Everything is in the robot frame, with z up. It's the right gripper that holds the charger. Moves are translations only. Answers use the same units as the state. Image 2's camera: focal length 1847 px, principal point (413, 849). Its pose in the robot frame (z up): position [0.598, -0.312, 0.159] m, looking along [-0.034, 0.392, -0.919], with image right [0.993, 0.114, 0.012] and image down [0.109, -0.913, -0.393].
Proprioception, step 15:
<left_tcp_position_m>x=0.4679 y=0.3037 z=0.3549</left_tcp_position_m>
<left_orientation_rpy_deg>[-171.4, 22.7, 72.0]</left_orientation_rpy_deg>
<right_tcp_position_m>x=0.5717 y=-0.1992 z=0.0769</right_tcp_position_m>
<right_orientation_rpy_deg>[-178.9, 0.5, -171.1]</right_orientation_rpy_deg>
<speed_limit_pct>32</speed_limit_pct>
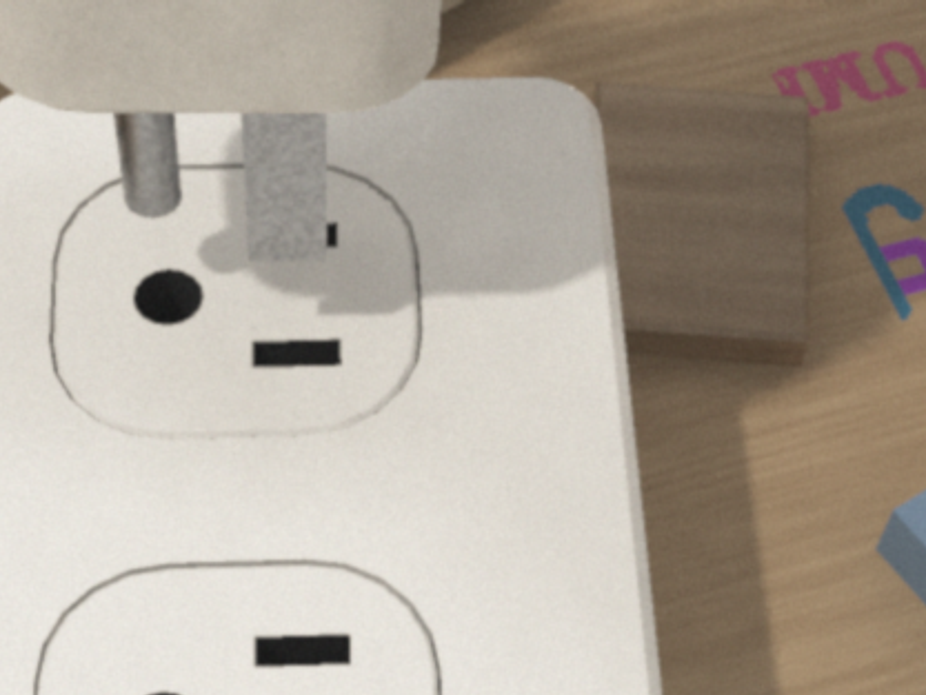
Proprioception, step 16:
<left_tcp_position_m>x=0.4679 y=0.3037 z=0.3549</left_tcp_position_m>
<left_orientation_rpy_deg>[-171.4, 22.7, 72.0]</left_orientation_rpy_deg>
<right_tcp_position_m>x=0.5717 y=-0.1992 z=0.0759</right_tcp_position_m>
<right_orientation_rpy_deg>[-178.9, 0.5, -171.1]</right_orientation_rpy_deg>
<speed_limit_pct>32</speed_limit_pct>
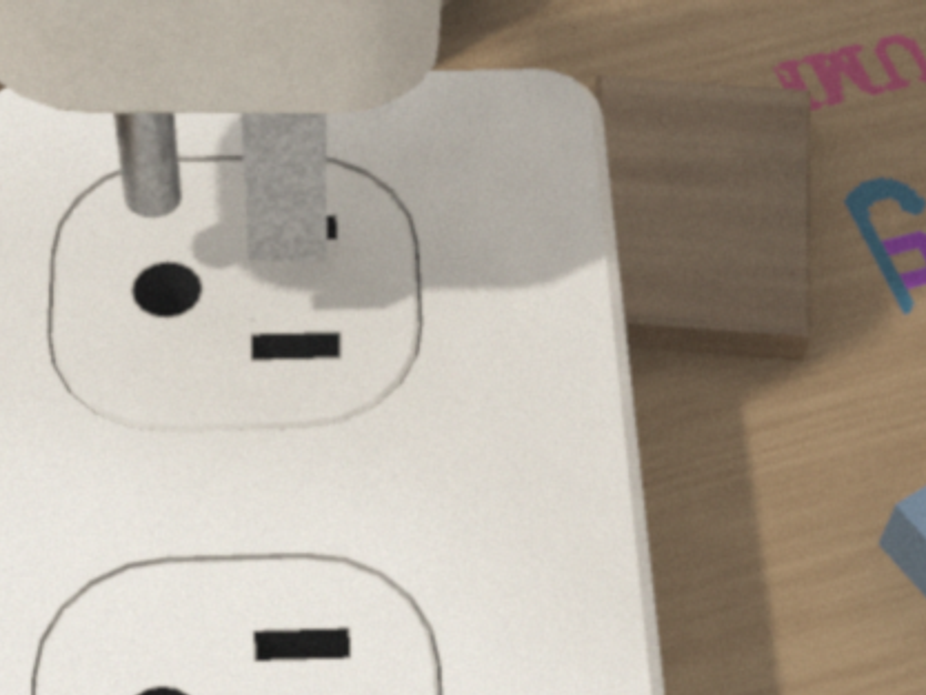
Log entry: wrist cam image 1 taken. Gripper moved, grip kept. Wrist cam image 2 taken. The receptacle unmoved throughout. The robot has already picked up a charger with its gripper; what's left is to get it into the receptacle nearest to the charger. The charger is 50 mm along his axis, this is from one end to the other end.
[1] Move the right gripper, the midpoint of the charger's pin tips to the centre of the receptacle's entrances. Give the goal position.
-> x=0.5724 y=-0.2016 z=0.0682
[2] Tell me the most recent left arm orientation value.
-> [-171.4, 22.7, 72.0]
